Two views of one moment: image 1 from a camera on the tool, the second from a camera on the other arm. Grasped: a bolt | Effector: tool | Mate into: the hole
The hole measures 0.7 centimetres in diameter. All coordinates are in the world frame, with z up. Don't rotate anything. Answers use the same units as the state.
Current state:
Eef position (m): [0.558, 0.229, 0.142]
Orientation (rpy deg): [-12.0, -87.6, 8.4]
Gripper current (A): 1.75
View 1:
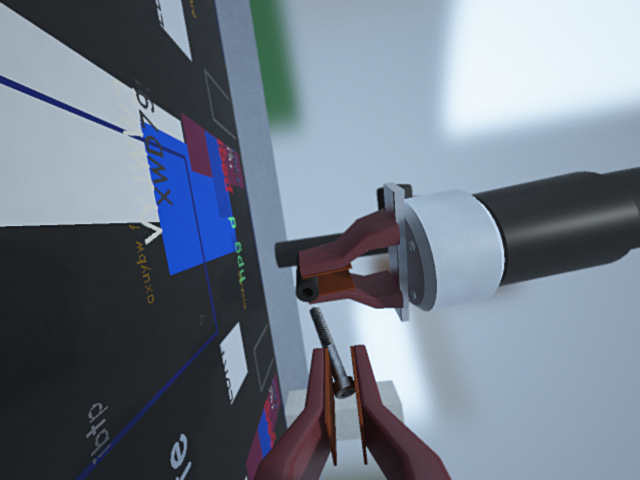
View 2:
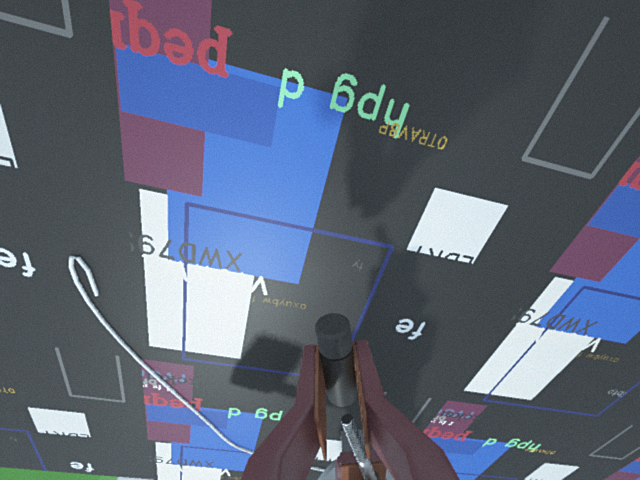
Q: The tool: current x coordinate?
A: 0.558
